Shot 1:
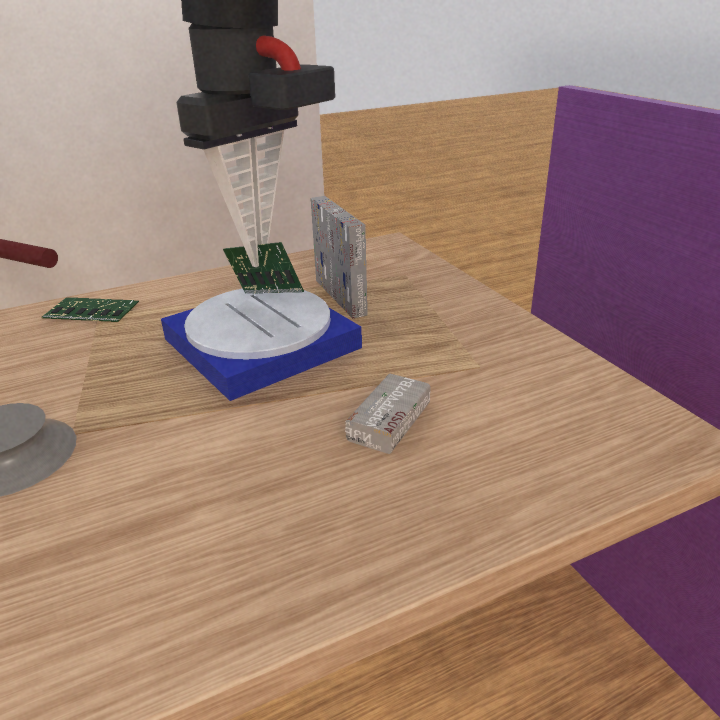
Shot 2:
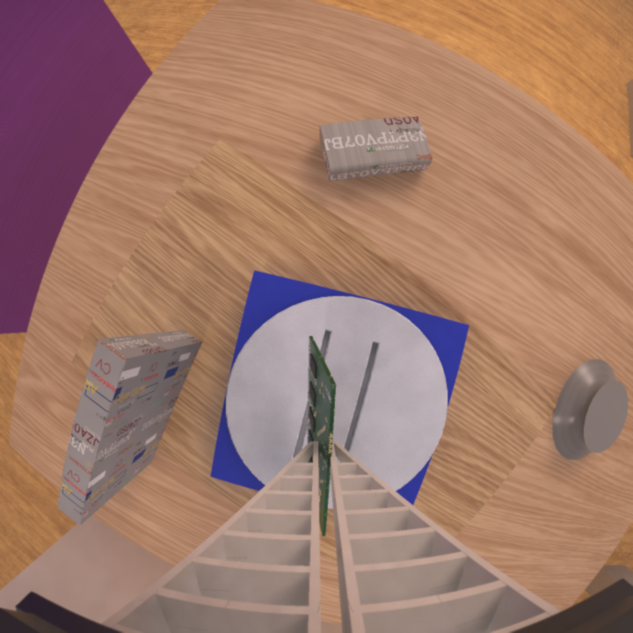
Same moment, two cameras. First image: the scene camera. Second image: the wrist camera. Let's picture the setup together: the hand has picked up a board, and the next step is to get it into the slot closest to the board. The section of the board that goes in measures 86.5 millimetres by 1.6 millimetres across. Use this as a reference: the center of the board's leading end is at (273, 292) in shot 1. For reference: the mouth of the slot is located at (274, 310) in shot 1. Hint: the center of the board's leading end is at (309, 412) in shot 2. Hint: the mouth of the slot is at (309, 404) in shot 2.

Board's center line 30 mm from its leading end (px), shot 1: (259, 264)
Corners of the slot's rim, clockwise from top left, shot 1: (250, 295), (253, 294), (301, 326), (297, 327)
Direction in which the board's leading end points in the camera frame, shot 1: [0.36, 0.82, 0.44]
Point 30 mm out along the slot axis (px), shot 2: (308, 420)
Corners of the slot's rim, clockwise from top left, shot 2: (325, 330), (331, 332), (295, 470), (289, 469)
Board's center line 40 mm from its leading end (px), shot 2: (324, 462)
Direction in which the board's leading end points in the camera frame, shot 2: [-0.18, -0.29, 0.94]
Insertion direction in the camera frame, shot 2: [0.00, 0.00, 1.00]
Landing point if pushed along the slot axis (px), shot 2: (309, 403)
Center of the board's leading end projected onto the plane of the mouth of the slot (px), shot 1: (275, 310)

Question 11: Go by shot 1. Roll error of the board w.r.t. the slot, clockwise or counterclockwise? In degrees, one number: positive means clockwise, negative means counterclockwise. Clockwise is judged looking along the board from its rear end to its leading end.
-14

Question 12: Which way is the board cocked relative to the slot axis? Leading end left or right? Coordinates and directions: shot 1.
Right

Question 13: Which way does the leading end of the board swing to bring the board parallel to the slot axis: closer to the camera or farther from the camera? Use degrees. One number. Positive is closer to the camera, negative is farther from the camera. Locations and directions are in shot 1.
-6

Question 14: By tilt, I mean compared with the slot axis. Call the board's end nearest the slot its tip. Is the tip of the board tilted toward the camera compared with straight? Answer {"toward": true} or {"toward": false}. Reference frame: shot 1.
{"toward": true}

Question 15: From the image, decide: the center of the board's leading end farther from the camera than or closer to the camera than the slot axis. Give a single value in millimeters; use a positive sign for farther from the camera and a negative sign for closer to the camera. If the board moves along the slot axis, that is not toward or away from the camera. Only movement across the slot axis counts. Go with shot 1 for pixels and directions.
0

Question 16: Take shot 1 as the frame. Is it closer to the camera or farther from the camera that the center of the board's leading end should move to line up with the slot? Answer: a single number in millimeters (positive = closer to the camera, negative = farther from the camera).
0
